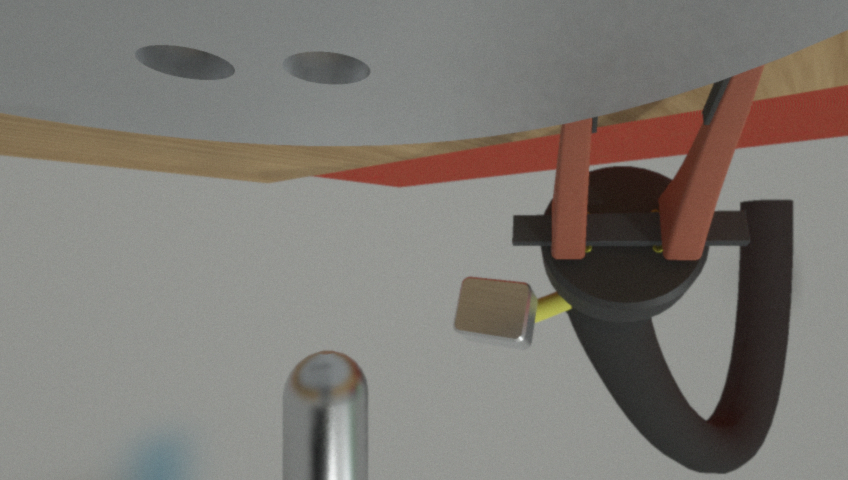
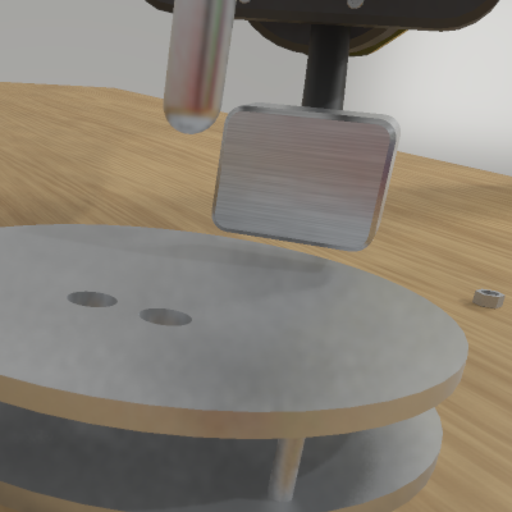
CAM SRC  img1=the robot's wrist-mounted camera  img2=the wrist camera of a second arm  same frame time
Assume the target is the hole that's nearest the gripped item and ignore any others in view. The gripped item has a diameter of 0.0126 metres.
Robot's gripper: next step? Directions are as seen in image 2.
It's lined up and straight, so push it straight in.
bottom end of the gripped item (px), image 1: (326, 352)
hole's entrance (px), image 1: (327, 69)
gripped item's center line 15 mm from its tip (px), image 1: (326, 452)
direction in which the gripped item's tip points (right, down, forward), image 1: [0.00, -1.00, 0.00]
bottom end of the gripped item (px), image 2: (188, 133)
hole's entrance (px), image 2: (165, 316)
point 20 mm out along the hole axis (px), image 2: (175, 234)
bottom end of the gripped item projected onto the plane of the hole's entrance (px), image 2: (164, 316)
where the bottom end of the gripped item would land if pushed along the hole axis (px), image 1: (326, 69)
